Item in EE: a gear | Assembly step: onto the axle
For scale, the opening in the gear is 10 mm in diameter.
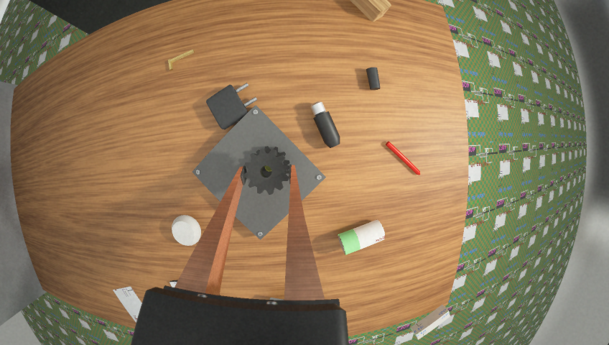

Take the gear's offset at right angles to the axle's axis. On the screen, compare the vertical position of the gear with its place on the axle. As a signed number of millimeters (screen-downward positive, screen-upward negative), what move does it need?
-3 mm
